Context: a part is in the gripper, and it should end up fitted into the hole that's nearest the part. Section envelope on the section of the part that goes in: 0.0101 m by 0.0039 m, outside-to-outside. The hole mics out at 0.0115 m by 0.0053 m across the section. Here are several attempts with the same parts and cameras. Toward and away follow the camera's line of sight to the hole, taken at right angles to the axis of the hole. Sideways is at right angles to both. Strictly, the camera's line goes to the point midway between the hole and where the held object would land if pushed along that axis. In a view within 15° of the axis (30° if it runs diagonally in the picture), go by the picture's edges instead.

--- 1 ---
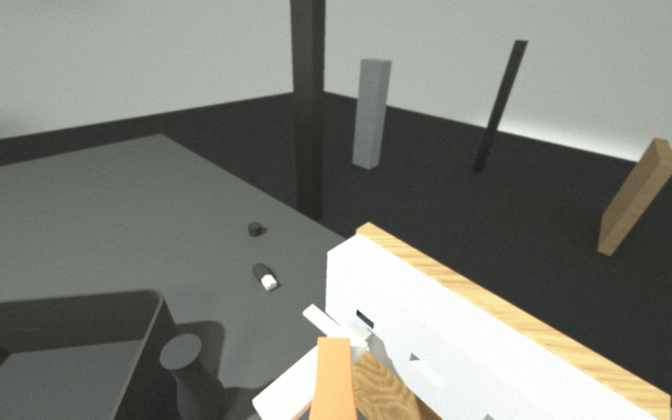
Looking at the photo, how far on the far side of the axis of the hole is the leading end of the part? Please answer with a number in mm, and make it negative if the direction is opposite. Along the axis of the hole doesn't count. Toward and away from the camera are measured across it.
-2.2

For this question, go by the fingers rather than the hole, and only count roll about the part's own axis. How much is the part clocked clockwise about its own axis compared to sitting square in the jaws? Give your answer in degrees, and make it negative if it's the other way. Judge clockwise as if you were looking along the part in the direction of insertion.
2

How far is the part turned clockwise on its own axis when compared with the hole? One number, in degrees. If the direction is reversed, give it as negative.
-1

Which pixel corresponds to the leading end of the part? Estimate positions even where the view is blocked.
(363, 328)

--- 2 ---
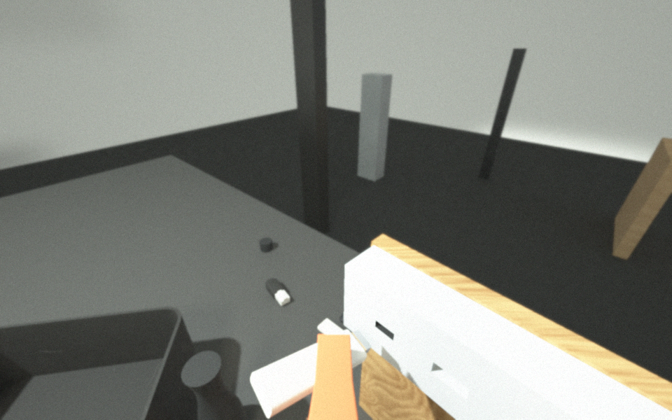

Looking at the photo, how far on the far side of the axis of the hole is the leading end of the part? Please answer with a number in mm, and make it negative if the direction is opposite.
1.0

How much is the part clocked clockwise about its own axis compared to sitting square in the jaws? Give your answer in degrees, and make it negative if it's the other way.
9

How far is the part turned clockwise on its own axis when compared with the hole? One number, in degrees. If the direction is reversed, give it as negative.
10

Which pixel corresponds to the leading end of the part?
(363, 340)

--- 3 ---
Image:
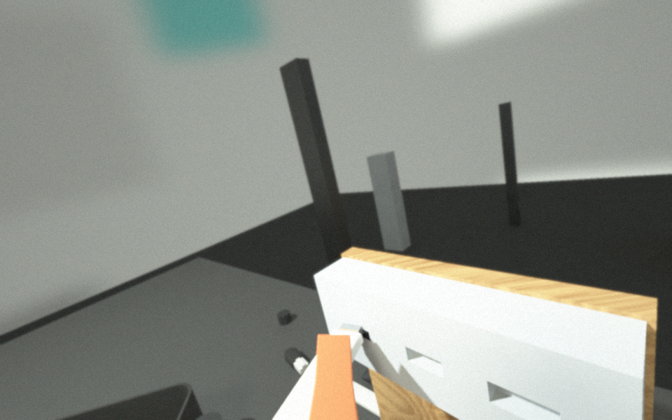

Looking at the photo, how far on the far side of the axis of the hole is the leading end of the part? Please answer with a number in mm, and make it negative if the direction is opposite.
0.2

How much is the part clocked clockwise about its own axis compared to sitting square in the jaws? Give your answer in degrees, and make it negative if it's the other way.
-19

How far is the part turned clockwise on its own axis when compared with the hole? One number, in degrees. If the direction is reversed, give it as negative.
1

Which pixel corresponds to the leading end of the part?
(353, 327)

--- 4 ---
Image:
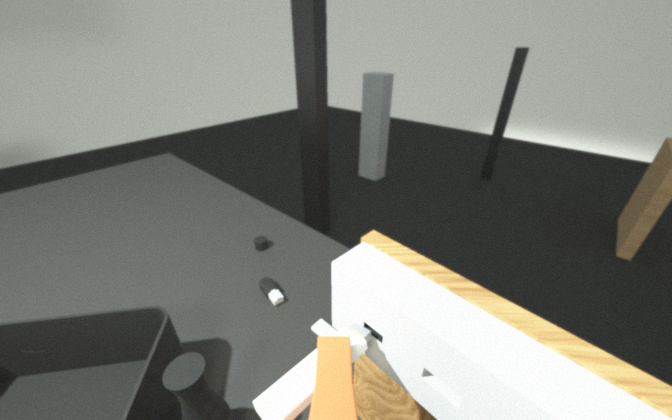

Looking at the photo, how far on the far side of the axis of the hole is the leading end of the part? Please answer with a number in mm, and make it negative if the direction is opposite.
2.7

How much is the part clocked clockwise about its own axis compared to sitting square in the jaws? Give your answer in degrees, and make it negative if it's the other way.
-16

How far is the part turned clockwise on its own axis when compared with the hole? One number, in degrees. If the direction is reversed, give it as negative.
-16

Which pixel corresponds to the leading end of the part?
(363, 329)
